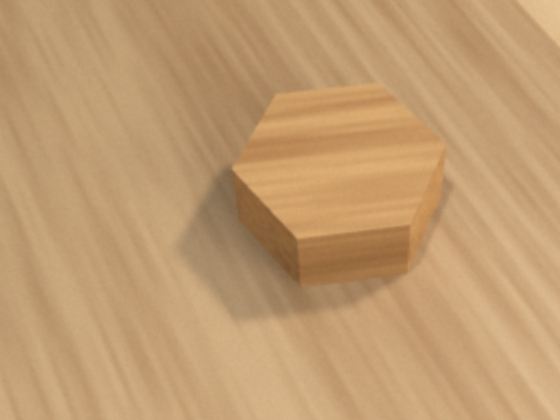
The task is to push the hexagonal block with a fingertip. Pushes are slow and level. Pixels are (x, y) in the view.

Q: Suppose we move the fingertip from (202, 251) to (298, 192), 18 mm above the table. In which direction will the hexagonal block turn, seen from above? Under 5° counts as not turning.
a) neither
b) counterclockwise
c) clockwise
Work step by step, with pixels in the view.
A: In the view, it goes mostly right.
The center of mass is at (340, 182). Projected to the push's height, it's at (340, 168).
The push's line passes through the center of mass.
Pushing right, through the center of mass, slides it with almost no turn.
Answer: a
